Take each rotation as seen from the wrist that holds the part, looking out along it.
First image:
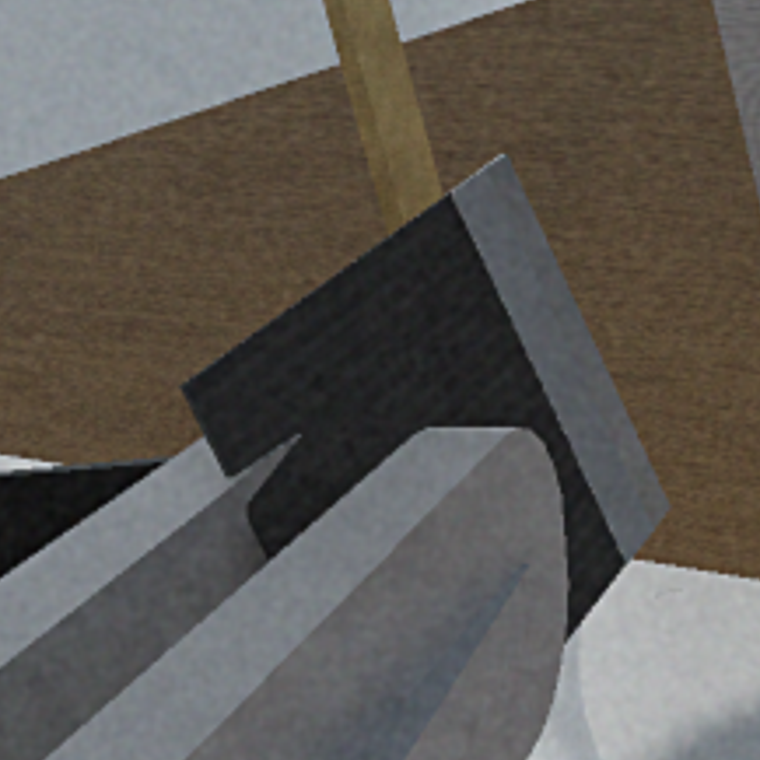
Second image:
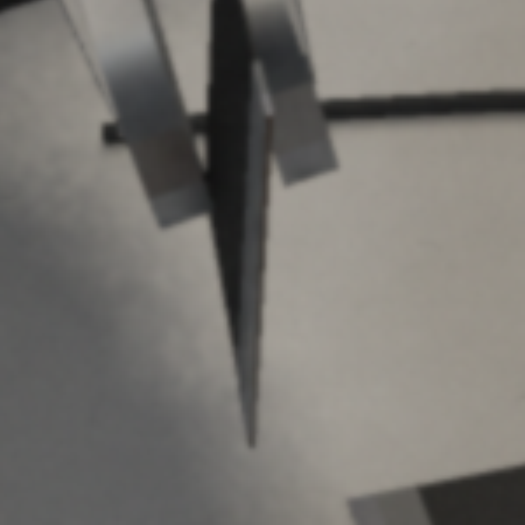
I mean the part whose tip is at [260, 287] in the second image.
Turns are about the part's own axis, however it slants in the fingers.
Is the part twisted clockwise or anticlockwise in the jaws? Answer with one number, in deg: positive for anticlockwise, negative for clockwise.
20.0
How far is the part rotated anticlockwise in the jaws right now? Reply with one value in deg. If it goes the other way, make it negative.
20.0
